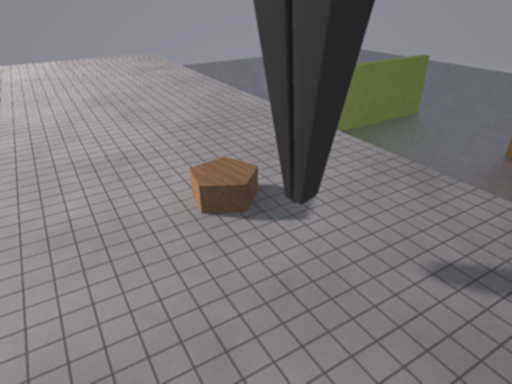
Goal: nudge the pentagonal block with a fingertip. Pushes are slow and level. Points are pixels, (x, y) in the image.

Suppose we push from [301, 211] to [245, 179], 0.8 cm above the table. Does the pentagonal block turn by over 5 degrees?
Yes.
